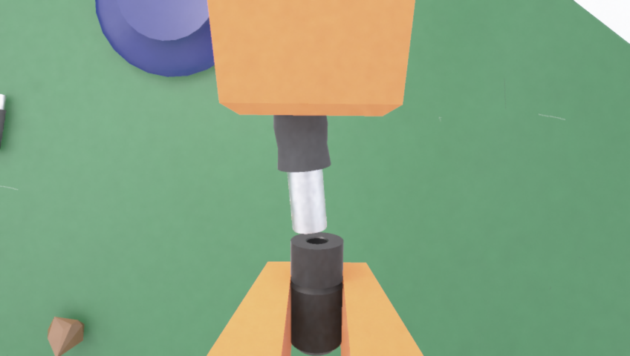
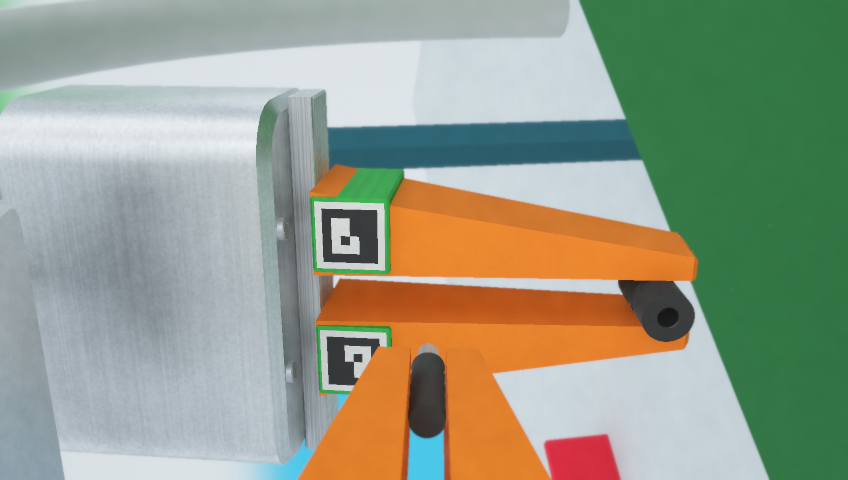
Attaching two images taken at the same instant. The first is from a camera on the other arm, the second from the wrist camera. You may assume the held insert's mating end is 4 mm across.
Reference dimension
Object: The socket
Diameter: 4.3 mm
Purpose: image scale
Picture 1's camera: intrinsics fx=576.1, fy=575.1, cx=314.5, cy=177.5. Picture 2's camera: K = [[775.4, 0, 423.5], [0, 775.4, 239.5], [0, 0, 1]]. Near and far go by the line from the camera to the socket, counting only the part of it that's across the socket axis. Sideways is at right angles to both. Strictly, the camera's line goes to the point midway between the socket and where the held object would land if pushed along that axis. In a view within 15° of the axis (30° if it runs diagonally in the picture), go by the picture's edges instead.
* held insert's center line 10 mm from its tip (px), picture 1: [302, 143]
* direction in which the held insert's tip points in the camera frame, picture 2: [0.01, -0.22, 0.97]
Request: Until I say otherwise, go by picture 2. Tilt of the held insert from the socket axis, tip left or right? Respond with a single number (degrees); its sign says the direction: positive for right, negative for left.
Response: -2
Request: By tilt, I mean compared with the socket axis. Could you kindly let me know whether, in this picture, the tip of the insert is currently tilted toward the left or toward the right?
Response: The tip is tilted toward the left.
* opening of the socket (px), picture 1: [317, 240]
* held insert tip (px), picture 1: [309, 228]
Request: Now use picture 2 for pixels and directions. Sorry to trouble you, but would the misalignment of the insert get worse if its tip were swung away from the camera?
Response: Yes
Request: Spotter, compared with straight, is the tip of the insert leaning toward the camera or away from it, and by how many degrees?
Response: Away from the camera, 5°
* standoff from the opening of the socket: 19 mm
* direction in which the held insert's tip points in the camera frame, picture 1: [0.08, 0.97, 0.22]
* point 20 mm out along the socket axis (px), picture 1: [317, 145]
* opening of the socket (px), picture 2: [668, 317]
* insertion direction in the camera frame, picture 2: [0.01, -0.31, 0.95]
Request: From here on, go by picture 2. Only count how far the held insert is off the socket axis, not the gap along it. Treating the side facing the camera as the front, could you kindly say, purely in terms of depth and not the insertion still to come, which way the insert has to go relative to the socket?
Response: Toward the back
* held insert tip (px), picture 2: [428, 353]
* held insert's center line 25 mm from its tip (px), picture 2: [427, 411]
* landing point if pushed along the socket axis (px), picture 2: [429, 313]
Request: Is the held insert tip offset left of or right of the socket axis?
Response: left
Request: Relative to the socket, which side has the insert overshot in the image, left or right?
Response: Left
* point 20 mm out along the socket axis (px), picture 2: [699, 362]
